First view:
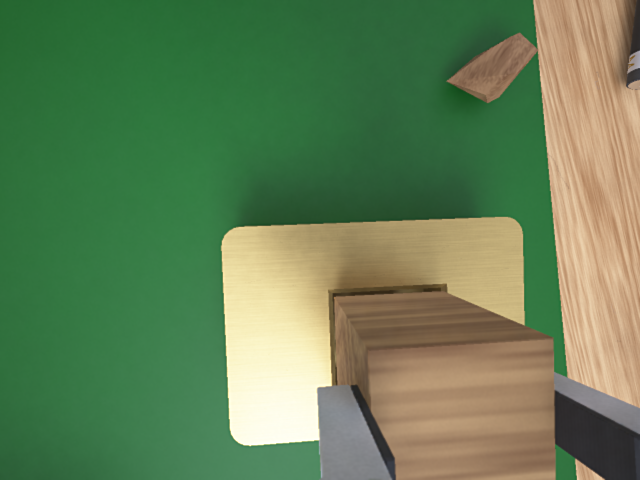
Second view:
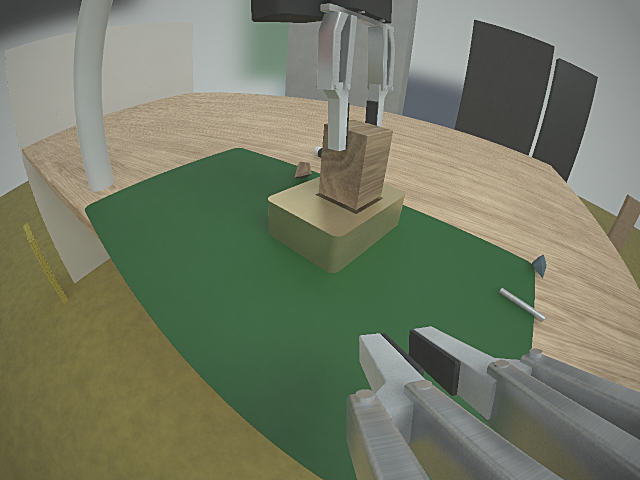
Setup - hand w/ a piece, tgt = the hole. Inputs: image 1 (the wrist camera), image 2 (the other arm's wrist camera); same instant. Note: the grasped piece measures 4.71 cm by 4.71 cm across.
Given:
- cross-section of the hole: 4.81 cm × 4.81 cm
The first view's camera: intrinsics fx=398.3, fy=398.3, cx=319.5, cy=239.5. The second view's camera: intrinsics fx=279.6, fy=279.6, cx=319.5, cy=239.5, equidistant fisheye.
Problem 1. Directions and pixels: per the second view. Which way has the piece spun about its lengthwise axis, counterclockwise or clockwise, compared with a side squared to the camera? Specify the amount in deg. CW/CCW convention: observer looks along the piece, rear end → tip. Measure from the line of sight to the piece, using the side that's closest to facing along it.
clockwise, 32°

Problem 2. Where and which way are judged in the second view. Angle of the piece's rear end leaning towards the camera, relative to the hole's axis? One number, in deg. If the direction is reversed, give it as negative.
0
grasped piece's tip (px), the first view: [390, 348]
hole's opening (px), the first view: [390, 346]
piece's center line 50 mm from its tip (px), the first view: [433, 399]
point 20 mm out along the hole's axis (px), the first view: [403, 362]
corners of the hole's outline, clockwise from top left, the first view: [332, 293], [442, 288], [445, 397], [337, 404]
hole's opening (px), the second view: [350, 196]
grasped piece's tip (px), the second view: [350, 194]
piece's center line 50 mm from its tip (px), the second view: [356, 148]
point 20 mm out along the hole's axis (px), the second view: [352, 178]
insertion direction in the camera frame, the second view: [-0.07, 0.81, 0.59]
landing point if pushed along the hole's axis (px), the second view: [350, 196]
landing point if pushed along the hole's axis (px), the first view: [389, 346]
